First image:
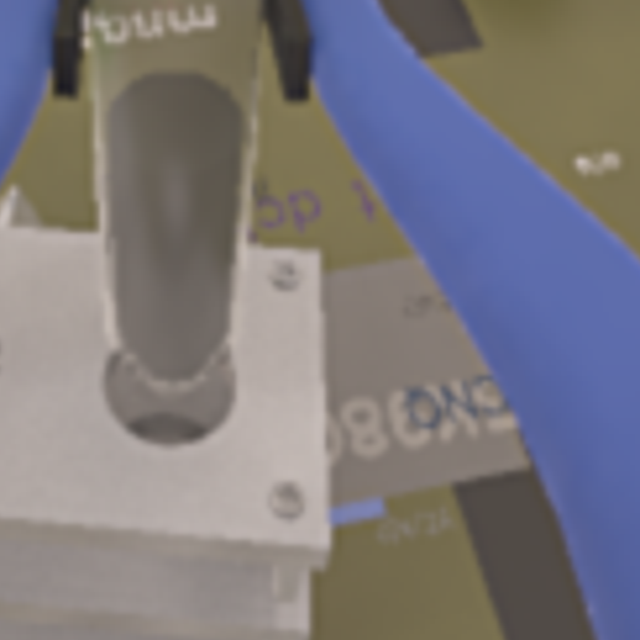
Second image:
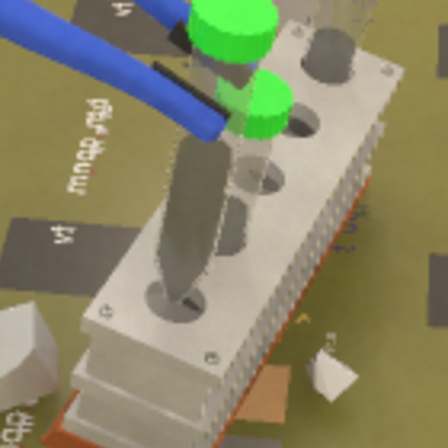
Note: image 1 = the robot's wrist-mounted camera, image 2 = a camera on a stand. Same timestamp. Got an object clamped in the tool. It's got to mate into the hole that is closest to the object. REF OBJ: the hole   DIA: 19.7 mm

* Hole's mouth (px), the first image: (169, 381)
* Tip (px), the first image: (172, 384)
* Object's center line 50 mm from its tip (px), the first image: (174, 159)
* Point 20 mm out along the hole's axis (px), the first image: (174, 299)
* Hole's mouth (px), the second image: (175, 300)
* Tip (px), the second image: (173, 299)
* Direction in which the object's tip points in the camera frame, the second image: [-0.18, 0.60, 0.78]
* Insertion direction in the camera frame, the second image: [-0.19, 0.57, 0.80]
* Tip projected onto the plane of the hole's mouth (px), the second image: (173, 300)
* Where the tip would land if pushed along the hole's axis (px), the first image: (172, 385)
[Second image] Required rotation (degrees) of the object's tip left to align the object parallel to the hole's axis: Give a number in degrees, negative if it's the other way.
1.3
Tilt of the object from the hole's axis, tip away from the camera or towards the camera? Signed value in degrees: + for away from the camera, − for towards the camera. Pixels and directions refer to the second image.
-1.7
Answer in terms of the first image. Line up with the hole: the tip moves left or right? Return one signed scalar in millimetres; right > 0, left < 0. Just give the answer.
-0.3
